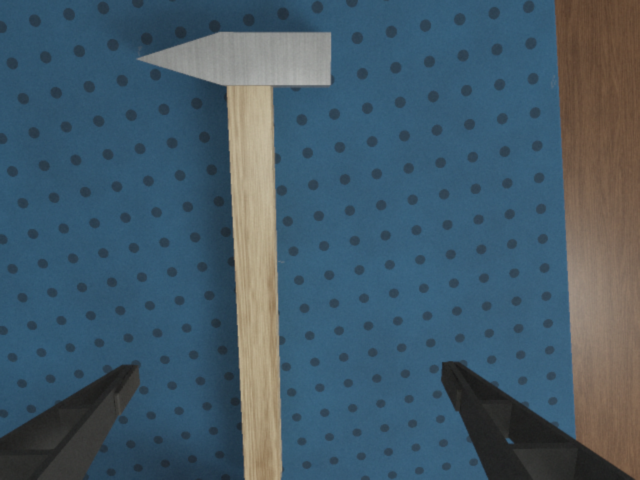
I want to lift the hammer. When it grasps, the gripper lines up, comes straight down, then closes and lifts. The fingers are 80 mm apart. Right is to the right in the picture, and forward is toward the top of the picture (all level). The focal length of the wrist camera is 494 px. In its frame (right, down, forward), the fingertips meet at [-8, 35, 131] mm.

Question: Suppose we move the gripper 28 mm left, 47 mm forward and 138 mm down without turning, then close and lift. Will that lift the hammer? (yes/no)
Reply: yes

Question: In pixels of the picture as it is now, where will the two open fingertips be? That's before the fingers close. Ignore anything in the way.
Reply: [167, 152] and [324, 152]
